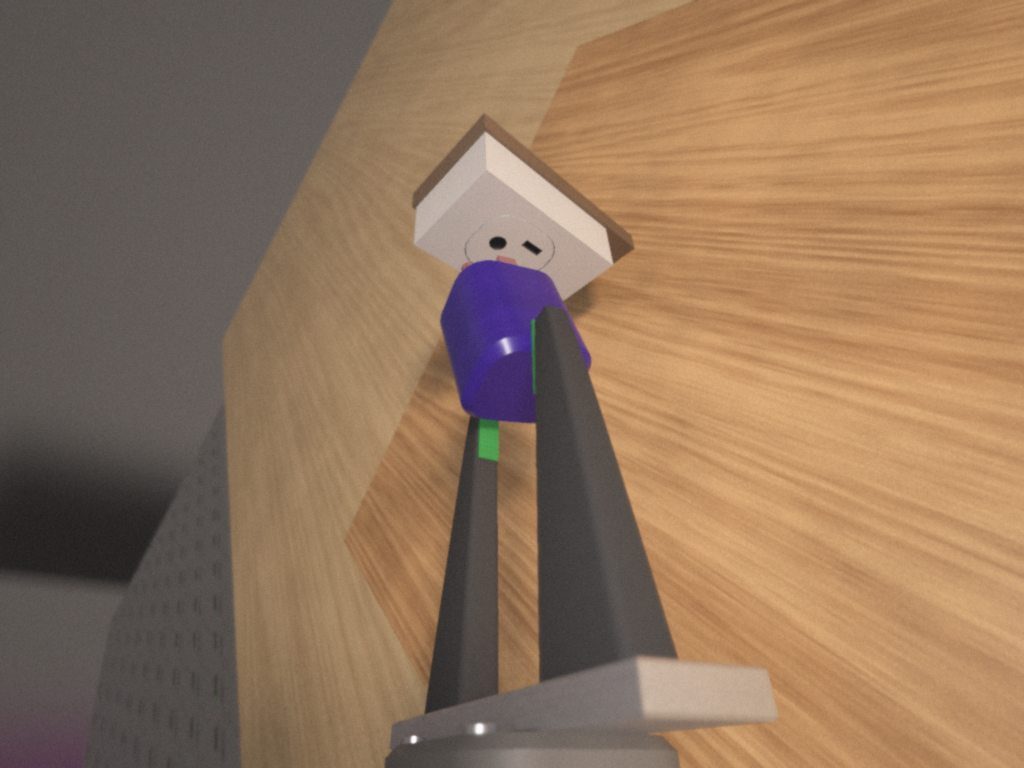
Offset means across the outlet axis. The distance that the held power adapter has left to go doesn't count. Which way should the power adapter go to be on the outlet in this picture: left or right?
right
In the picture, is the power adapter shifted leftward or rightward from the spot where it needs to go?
It's shifted leftward.
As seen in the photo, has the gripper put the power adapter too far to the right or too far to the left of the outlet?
It has put it too far to the left.
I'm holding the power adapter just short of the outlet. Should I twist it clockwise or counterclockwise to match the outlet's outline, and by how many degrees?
Clockwise, 17 degrees.
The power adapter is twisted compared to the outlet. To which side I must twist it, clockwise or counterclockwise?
Clockwise
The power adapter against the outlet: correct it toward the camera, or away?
away
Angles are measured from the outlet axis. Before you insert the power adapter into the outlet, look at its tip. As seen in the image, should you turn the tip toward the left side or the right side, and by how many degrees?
The right side, 12 degrees
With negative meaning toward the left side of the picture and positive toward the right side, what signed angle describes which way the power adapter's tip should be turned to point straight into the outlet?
+12°
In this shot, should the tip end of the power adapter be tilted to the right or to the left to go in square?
It should be tilted to the right.
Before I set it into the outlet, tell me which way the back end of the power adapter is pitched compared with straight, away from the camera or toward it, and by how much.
Toward the camera by 9°
